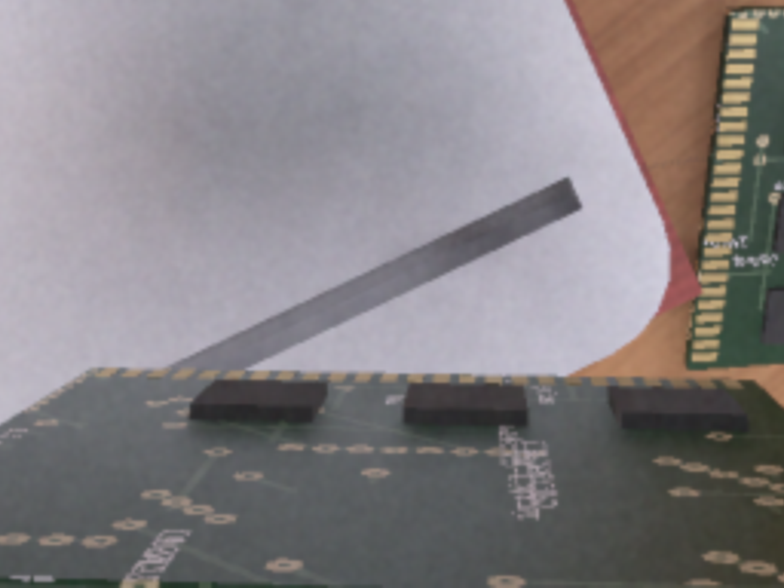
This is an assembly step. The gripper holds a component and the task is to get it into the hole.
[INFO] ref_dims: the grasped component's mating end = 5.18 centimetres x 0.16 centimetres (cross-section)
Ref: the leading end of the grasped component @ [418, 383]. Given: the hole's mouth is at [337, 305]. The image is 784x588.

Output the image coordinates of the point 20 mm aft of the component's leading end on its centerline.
[403, 441]
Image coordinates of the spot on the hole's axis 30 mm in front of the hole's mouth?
[350, 433]
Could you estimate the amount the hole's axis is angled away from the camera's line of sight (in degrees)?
18.9°
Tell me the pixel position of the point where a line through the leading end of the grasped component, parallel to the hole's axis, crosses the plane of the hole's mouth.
[388, 257]
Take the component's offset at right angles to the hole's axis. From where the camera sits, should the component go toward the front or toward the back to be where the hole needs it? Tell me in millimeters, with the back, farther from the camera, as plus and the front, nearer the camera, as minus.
+3.8 mm
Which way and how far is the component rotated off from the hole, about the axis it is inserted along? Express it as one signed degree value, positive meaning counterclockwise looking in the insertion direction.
-24.6°
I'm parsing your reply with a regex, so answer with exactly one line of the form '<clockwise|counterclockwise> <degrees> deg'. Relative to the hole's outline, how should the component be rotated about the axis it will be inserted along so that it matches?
counterclockwise 24.6 deg
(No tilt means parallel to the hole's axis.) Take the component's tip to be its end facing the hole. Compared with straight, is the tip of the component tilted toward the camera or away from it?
The tip is tilted 13.1° away from the camera.
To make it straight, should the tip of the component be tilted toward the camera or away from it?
The tip should be tilted 13.1° toward the camera.
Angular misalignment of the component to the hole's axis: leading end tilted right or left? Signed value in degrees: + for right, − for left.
+5.8
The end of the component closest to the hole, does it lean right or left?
It leans right.
